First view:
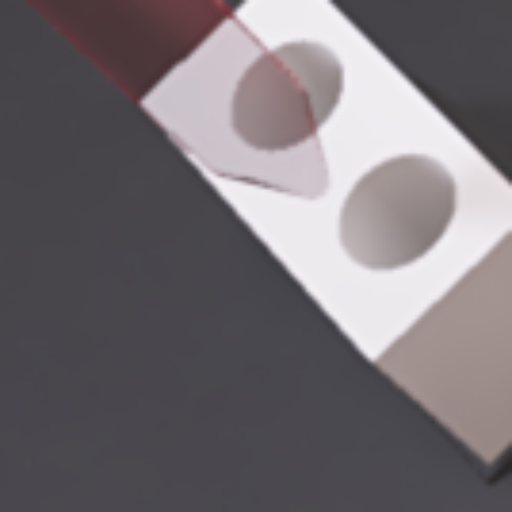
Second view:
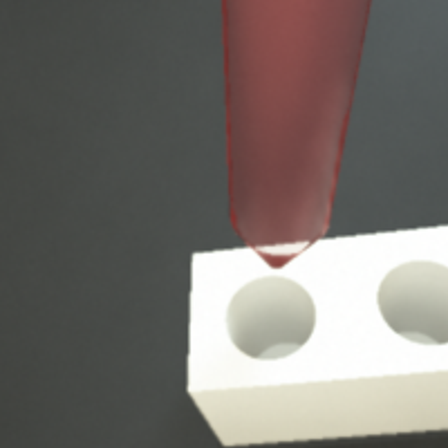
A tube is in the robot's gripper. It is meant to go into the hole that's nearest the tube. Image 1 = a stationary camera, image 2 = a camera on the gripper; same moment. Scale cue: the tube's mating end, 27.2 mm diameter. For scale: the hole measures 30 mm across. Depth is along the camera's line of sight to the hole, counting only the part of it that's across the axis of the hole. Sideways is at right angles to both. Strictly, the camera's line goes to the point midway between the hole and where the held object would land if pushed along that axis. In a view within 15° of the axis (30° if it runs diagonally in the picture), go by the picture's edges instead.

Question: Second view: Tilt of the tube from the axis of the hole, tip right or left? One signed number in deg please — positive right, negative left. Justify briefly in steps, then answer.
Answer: Tip at [276, 260]
50 mm back along its center line: [284, 147]
If it were straight, that would be at [252, 149]
The difference has a component of 31.5 px right
At about 4.2 px/mm, that's 31.5 / 4.2 = 7.5 mm
Its tail end leans asin(7.5 / 50) = 9° that way, so its tip points left
Answer: -9
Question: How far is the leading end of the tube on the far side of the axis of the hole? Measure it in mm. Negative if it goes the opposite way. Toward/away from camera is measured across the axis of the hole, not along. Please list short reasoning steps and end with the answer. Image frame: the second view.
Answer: The second view: tip at [276, 260], hole at [270, 315]
The first view: tip at [318, 187], hole at [397, 211]
Let g be the gap along the axis, d the offset away from the second view's camera, and s the offset to the right in the second view
s ≈ 5.8 mm
In the second view it looks 15.4 mm out along the axis: 0.46 g + 0.89 d - 0.03 s = 15.4
In the first view it looks 16.0 mm out along the axis: 0.65 g - 0.09 d + 0.76 s = 16.0
Solving: g = 18.9 mm, d = 7.7 mm
Answer: +7.7
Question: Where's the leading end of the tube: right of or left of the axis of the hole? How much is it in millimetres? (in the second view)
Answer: right, 5.8 mm
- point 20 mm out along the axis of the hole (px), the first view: [355, 169]
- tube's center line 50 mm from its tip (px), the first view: [183, 56]
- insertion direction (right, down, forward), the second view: [0.15, 0.63, 0.76]
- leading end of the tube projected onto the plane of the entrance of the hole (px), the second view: [282, 290]
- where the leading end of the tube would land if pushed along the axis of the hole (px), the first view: [359, 226]
